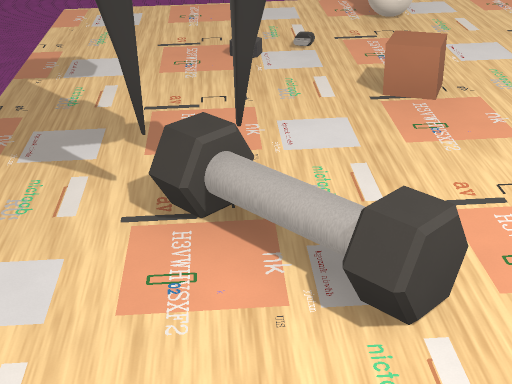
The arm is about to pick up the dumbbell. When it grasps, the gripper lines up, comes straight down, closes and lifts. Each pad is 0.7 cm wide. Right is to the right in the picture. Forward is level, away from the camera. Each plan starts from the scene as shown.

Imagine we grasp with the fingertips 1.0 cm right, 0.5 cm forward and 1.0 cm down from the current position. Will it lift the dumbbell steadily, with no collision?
No

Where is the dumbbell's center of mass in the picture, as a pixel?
[292, 203]

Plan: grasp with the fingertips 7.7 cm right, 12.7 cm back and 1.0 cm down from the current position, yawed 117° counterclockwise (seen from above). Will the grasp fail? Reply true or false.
true
